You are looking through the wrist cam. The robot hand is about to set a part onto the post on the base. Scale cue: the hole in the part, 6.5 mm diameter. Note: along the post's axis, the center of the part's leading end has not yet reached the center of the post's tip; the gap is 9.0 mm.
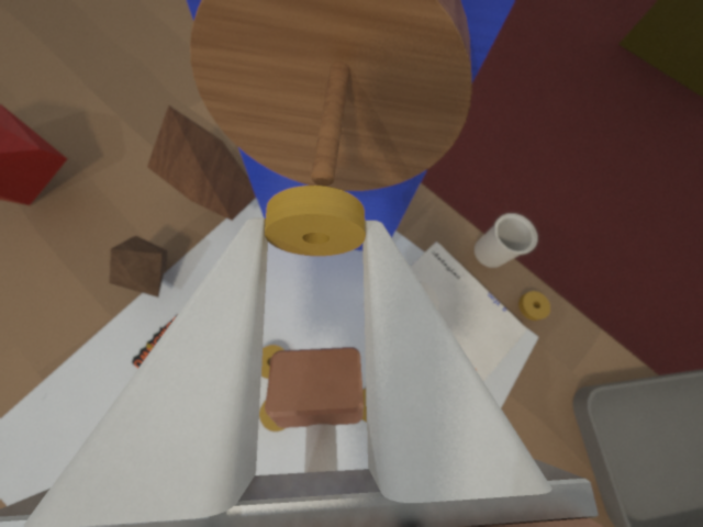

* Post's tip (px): (321, 182)
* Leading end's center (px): (316, 212)
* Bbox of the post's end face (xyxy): [314, 177, 329, 186]
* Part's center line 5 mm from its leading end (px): (316, 230)
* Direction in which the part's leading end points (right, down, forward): [-0.02, -0.94, 0.34]
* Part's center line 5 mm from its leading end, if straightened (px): (313, 230)
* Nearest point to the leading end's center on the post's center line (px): (316, 212)
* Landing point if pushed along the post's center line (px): (321, 182)
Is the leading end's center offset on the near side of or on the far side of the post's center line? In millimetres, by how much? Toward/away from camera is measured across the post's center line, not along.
0.1 mm to the near side
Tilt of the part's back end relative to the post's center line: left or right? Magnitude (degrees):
7.3 degrees right
